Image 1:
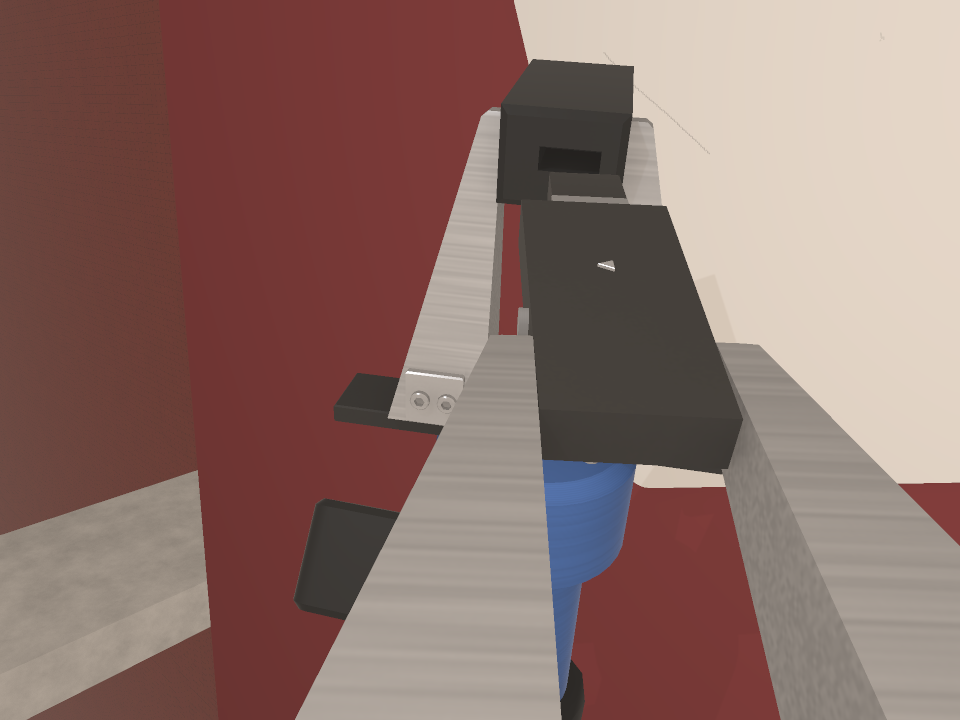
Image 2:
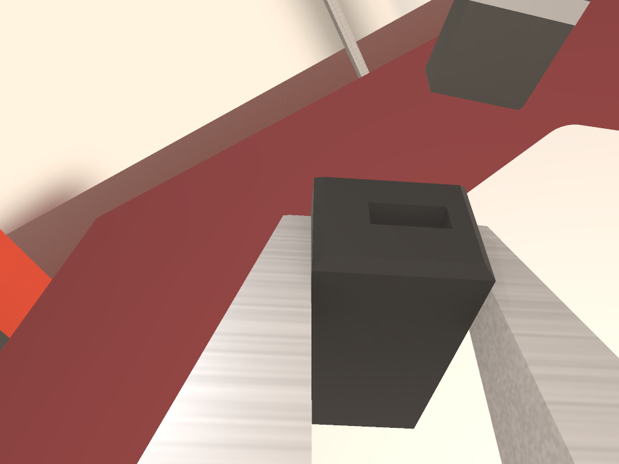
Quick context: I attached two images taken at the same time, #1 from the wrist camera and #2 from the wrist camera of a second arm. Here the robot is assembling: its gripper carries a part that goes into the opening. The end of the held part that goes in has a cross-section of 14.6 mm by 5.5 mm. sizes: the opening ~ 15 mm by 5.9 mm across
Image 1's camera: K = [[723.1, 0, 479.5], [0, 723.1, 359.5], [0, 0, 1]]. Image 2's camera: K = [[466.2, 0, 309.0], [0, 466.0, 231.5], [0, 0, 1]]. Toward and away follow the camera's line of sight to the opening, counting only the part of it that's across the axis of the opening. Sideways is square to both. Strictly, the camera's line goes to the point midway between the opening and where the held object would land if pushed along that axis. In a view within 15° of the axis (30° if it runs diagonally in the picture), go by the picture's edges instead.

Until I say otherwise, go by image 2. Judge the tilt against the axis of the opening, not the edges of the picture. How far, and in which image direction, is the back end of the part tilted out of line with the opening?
9° to the right

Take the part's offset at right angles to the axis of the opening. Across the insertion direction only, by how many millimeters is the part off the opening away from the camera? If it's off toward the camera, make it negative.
+3.6 mm

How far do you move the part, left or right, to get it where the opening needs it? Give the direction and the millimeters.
3.5 mm left

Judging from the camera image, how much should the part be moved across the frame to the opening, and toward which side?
3.5 mm toward the left

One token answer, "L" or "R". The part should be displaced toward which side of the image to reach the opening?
L
